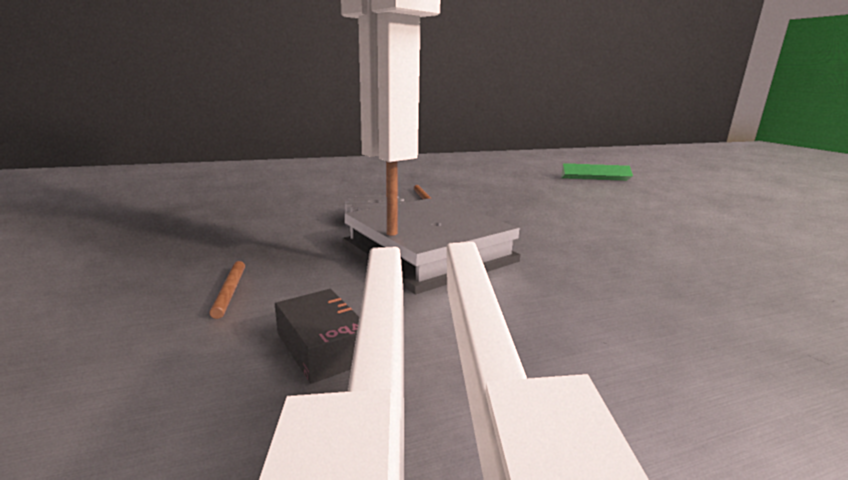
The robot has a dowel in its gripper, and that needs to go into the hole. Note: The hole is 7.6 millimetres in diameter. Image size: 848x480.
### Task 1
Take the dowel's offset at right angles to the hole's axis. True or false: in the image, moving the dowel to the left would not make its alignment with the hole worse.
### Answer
False
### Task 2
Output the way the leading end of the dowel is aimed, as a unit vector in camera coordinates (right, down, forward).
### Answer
[-0.02, 0.93, 0.36]
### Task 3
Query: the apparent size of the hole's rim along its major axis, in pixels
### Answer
10 px
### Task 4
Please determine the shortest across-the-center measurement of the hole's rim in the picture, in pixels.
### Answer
3 px
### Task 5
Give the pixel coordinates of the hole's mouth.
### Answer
(436, 224)
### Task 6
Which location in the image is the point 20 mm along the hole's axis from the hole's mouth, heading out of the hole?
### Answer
(437, 197)
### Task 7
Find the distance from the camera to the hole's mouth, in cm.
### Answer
32.0 cm
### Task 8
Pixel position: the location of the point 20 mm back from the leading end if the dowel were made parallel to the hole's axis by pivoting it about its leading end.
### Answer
(391, 205)
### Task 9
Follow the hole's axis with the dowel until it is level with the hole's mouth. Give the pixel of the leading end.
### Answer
(391, 235)
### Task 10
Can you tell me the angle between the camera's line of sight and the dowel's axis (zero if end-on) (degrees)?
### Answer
70 degrees
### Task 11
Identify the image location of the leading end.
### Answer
(391, 233)
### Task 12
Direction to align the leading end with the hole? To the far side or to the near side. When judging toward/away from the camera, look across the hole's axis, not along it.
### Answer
far side
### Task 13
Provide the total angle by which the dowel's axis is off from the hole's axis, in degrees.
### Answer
0 degrees
